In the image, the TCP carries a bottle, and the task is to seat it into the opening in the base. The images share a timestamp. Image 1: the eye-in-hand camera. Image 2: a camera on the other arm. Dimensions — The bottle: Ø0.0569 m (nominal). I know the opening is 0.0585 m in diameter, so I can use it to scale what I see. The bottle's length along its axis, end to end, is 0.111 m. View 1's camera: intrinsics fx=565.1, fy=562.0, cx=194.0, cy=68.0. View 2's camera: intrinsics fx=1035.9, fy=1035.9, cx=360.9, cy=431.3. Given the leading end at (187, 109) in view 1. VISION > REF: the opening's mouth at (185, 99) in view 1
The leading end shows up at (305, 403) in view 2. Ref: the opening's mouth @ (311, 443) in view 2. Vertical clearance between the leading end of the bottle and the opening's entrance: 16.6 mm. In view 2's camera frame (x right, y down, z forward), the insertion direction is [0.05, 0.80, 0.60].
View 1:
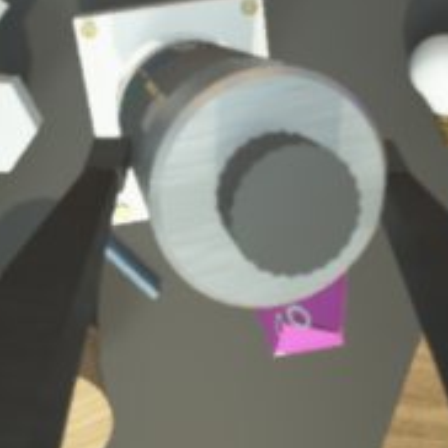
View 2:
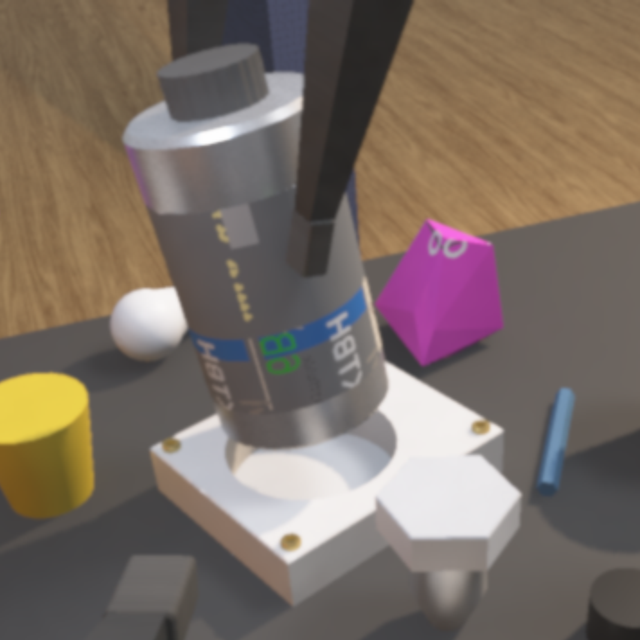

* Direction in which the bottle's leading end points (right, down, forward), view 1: [-0.21, -0.12, 0.97]
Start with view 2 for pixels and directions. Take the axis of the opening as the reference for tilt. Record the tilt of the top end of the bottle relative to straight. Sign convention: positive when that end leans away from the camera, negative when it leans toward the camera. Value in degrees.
5°
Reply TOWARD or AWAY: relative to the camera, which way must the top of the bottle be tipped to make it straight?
TOWARD
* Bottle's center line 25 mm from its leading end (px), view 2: (286, 337)
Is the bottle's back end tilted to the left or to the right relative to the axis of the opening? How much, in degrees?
9° left
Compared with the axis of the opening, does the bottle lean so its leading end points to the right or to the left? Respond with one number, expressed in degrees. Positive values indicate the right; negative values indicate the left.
+9
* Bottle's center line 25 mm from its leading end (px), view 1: (201, 123)
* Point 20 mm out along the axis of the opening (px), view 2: (306, 394)
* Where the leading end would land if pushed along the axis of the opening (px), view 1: (185, 98)
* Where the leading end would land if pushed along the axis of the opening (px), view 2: (309, 443)
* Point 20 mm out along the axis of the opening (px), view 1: (188, 113)
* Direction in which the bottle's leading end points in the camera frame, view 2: [0.21, 0.82, 0.53]
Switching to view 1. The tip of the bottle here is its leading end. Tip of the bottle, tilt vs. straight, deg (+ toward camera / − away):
-4°
